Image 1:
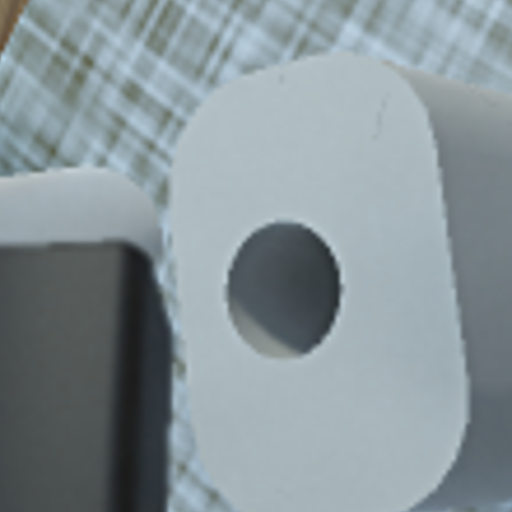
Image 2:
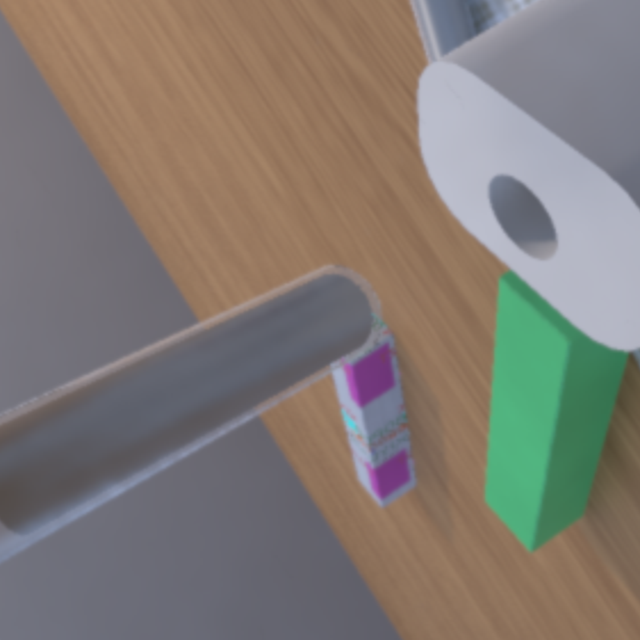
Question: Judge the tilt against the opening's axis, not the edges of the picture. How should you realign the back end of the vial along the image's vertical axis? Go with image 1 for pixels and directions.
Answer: Tilt it up

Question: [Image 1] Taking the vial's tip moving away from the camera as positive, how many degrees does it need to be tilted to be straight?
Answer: -31°

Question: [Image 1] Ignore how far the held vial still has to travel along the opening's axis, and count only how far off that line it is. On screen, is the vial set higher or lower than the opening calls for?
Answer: higher

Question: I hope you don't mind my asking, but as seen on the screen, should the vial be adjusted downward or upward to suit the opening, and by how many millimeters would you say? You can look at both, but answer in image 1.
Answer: Downward, 3.0 mm

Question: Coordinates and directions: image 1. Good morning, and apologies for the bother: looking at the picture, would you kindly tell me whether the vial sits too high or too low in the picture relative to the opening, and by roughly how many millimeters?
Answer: Too high, by 3.0 mm

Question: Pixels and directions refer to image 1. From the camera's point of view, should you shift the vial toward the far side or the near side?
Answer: The near side

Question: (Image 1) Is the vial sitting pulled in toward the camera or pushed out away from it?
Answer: Pushed out away from the camera, 1.3 mm.

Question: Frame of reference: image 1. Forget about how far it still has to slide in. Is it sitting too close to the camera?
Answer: No
